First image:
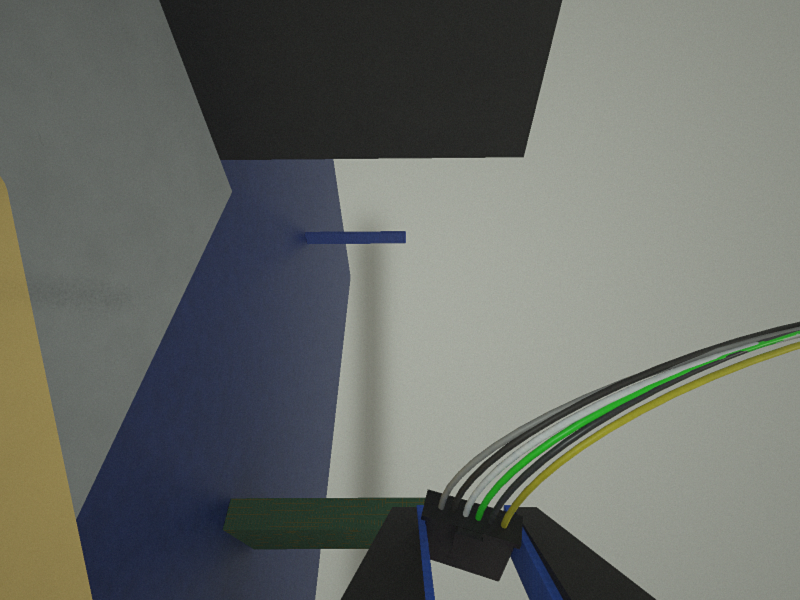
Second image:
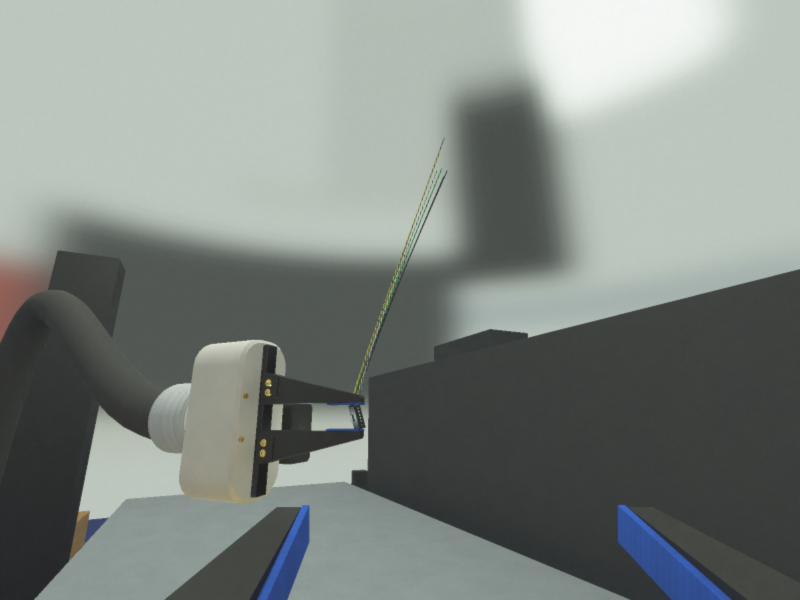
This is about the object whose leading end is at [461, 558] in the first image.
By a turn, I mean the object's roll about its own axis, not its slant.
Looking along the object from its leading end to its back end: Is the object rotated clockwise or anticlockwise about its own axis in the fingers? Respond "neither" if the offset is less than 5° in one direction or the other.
anticlockwise

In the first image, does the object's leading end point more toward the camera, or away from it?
away

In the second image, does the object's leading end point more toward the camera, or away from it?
toward
